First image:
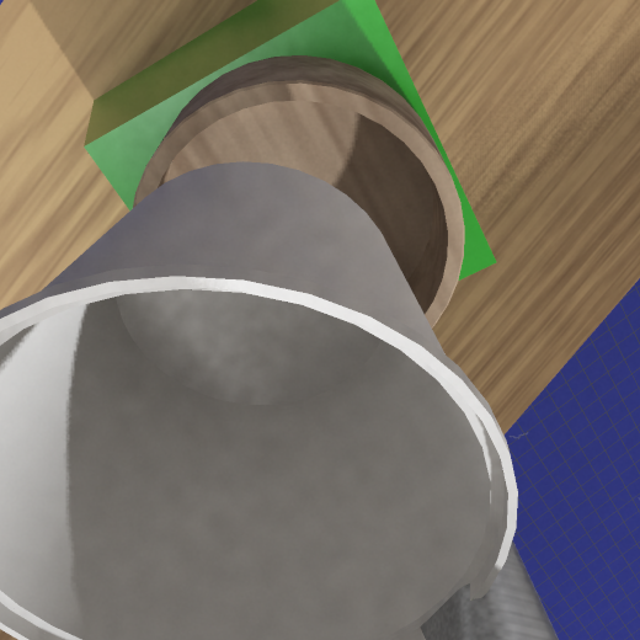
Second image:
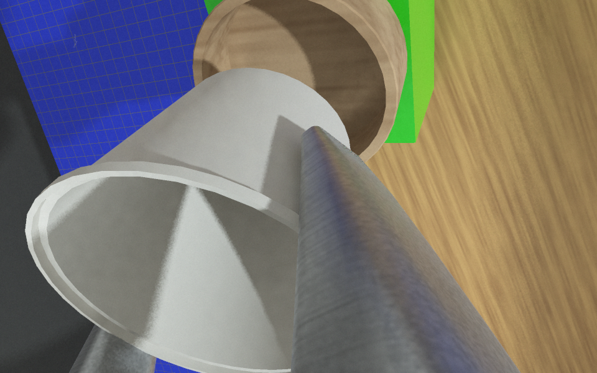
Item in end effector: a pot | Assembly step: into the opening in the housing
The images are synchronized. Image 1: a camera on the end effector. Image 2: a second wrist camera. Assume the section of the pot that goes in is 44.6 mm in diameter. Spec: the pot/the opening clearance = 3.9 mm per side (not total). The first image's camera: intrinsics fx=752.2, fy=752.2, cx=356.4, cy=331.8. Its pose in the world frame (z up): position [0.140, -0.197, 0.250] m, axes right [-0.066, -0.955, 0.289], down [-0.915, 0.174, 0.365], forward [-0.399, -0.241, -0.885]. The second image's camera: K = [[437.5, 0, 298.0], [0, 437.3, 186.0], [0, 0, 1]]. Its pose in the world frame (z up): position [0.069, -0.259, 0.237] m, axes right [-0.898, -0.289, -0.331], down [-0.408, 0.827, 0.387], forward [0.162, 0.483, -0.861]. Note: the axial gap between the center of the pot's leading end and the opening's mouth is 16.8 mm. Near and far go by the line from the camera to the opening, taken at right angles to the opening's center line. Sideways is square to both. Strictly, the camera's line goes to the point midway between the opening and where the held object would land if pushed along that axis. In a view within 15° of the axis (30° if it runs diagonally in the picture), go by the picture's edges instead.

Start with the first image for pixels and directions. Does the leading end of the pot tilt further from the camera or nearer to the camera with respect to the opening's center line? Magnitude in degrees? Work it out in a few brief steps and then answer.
Leading end at (255, 297)
30 mm back along its center line: (234, 428)
If it were straight, that would be at (239, 410)
The difference has a component of 18.9 px further from the camera
At about 6.59 px/mm, that's 18.9 / 6.59 = 2.9 mm
Its back end leans asin(2.9 / 30) = 6° that way, so its leading end points nearer to the camera
So: nearer, 6 degrees
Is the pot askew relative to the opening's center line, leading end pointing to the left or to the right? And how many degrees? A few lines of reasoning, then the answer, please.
Leading end at (255, 297)
30 mm back along its center line: (234, 428)
If it were straight, that would be at (239, 410)
The difference has a component of 3.2 px to the left
At about 8.25 px/mm, that's 3.2 / 8.25 = 0.4 mm
Its back end leans asin(0.4 / 30) = 1° that way, so its leading end points to the right
So: right, 1 degree
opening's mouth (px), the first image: (299, 252)
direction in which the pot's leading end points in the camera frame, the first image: [-0.02, -0.58, 0.82]
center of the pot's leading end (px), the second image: (263, 147)
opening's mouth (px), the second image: (289, 95)
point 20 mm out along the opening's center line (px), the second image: (264, 134)
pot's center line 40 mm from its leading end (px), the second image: (208, 274)
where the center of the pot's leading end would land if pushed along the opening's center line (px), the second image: (284, 114)
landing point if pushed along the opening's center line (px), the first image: (262, 253)
